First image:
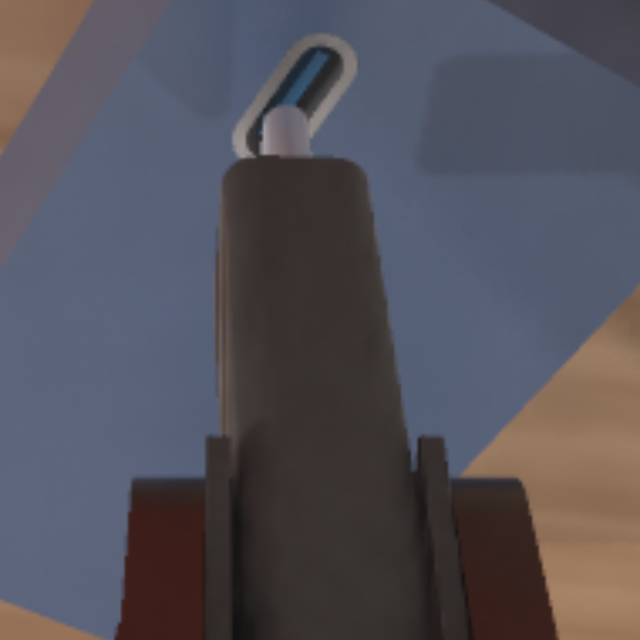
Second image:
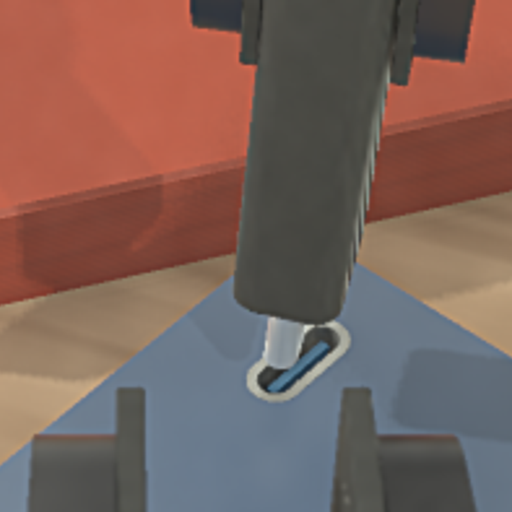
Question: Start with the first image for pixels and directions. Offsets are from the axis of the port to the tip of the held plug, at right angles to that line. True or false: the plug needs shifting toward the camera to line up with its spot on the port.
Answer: True
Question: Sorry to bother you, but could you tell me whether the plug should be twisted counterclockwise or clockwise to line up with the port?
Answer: Clockwise
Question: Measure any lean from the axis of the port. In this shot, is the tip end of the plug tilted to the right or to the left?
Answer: It's tilted to the left.
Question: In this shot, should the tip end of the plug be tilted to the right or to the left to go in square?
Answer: It should be tilted to the right.
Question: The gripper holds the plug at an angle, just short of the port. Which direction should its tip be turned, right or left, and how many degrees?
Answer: Right, 1.9 degrees
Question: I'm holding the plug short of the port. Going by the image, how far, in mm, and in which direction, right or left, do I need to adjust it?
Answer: 0.9 mm, right
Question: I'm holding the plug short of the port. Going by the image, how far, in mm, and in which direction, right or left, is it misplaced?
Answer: 0.9 mm, left
